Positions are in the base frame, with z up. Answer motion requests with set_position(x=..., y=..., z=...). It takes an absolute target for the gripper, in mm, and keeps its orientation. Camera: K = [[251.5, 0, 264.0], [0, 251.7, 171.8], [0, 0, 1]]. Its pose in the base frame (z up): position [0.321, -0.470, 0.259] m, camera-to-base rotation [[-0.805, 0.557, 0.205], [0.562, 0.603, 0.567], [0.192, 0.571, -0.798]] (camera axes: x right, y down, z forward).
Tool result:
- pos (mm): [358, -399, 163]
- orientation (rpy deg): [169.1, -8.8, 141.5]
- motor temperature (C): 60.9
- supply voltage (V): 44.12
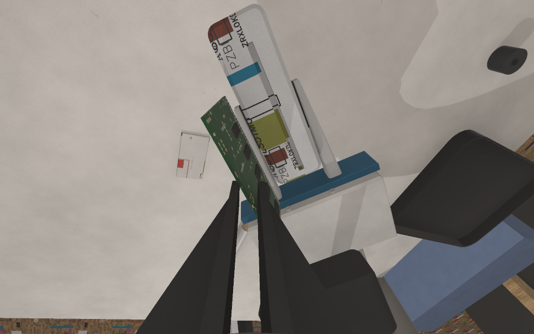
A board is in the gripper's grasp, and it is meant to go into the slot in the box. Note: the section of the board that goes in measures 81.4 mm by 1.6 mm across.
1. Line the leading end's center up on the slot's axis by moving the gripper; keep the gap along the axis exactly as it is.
set_position(x=330, y=-411, z=160)
